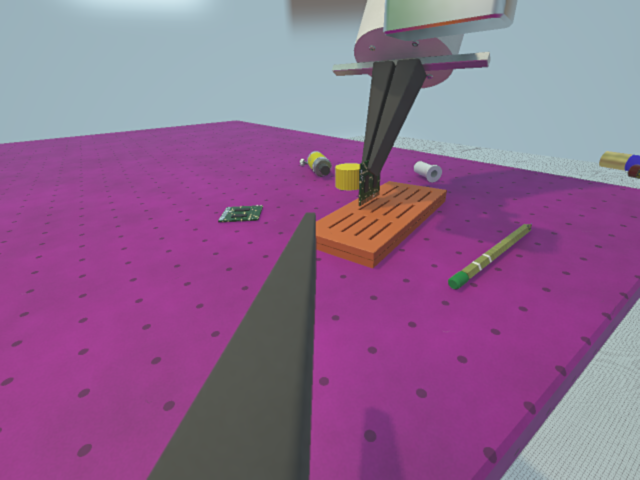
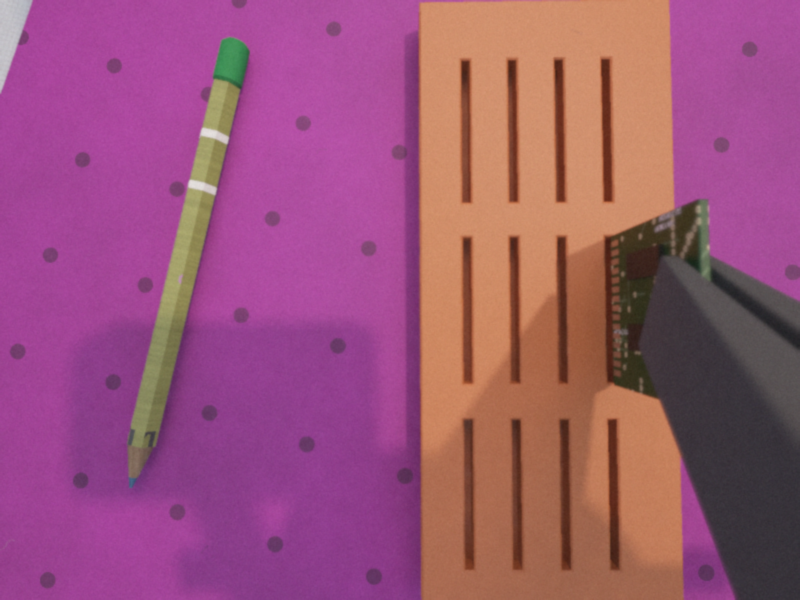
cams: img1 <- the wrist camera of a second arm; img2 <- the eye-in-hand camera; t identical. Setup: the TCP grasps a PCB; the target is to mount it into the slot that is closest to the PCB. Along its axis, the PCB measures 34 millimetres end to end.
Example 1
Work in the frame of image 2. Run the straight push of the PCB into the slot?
Yes. It's lined up and straight, so guide it straight in.
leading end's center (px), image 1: (369, 200)
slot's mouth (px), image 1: (369, 203)
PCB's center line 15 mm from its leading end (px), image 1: (370, 182)
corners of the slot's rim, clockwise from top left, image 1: (357, 209), (377, 197), (379, 197), (360, 209)
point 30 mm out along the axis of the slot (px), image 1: (370, 167)
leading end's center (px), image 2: (615, 310)
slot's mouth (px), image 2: (610, 309)
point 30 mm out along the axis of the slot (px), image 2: (683, 305)
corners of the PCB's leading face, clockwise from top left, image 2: (610, 236), (617, 236), (620, 385), (613, 385)
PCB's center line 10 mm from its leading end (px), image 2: (635, 309)
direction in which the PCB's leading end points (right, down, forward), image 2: [0.02, 0.04, 1.00]
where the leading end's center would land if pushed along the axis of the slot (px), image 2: (610, 310)
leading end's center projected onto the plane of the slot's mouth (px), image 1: (369, 203)
